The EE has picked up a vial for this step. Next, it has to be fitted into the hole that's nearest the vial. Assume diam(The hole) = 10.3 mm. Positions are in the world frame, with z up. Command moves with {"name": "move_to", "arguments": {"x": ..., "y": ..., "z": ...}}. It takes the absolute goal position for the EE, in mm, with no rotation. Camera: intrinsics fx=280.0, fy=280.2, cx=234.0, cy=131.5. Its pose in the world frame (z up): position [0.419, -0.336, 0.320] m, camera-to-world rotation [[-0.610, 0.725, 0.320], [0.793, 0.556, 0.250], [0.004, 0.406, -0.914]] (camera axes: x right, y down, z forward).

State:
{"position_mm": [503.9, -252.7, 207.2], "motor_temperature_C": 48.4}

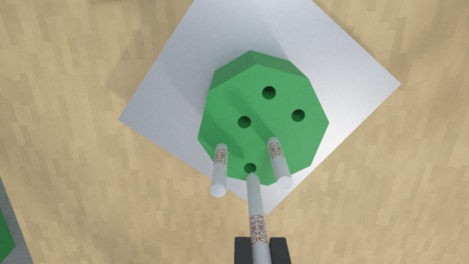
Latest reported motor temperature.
48.4 C
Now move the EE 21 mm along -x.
{"name": "move_to", "arguments": {"x": 482.9, "y": -252.7, "z": 207.2}}
